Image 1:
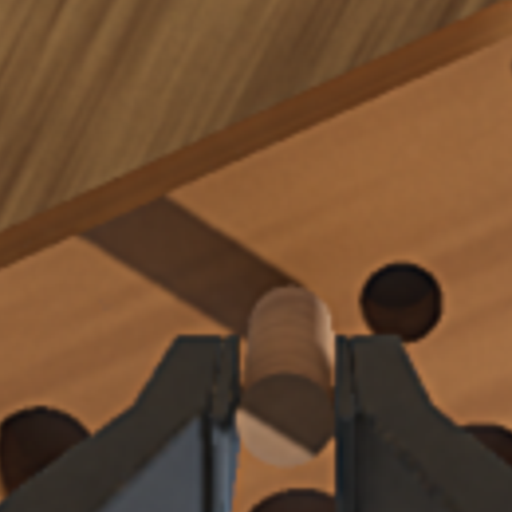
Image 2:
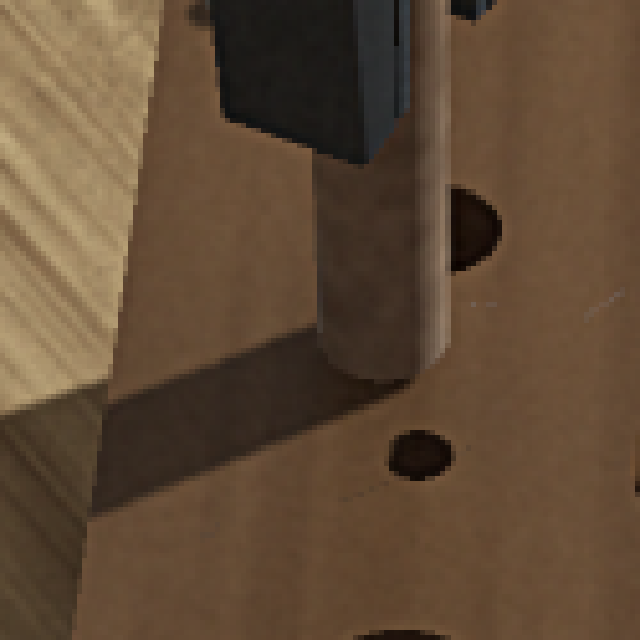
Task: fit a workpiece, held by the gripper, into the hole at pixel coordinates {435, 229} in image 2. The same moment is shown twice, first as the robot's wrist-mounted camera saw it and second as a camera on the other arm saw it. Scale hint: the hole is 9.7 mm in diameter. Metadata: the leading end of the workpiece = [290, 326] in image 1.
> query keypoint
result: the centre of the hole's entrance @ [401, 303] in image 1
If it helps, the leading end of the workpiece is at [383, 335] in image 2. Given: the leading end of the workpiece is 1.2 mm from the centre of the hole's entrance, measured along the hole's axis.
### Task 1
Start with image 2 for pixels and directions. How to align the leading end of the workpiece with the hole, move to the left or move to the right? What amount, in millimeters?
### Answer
3.9 mm right

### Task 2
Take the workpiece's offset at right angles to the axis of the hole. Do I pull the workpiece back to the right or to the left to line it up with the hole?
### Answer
right

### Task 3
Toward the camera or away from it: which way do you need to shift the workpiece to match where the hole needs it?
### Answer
Away

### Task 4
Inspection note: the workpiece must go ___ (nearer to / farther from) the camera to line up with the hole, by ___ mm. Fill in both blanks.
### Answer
Farther from, 12.1 mm

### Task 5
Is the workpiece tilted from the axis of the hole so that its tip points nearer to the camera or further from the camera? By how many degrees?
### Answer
1 degree nearer
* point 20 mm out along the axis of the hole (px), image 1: [408, 348]
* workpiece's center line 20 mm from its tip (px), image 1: [288, 373]
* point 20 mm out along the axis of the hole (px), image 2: [432, 17]
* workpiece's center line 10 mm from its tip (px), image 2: [381, 230]
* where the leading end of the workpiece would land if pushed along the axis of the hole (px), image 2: [384, 347]
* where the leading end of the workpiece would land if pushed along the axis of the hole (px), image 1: [291, 323]

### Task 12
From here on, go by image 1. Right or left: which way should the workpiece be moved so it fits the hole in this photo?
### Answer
right

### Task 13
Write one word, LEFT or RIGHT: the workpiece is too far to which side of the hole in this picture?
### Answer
LEFT
